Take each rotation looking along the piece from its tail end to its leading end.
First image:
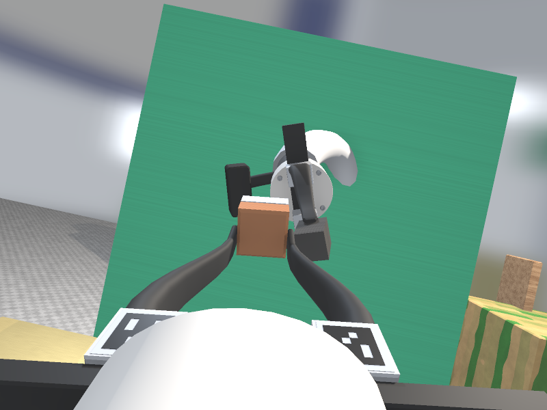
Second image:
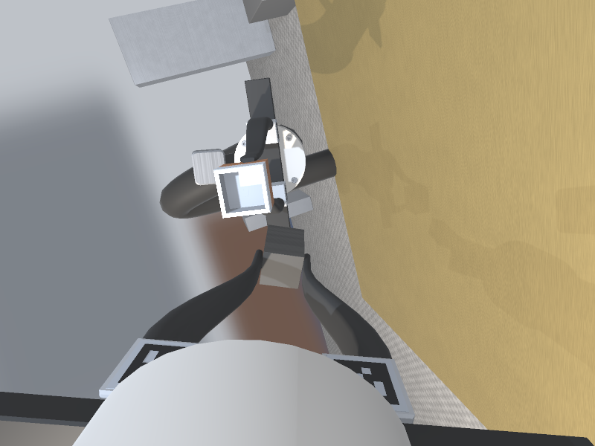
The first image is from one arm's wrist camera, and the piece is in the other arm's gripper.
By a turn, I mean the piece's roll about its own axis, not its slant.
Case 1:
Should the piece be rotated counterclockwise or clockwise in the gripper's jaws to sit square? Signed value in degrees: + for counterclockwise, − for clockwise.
4
